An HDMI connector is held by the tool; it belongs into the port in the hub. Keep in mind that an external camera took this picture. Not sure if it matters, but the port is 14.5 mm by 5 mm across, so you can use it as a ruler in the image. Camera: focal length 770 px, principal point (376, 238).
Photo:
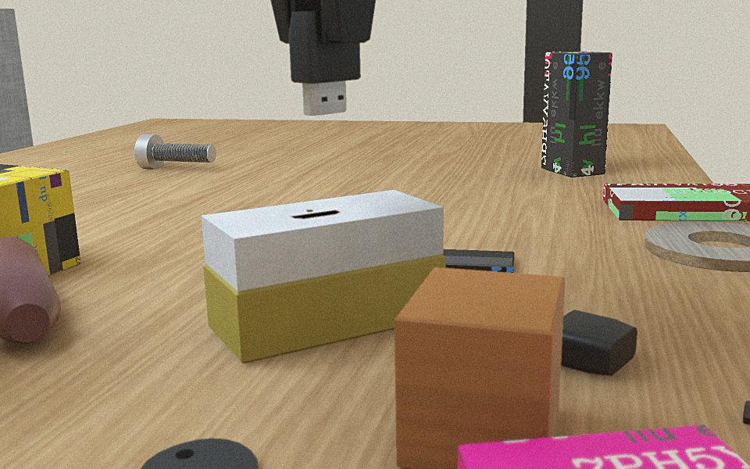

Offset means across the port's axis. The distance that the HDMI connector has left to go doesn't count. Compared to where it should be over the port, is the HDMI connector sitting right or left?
right
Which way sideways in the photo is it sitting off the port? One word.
right
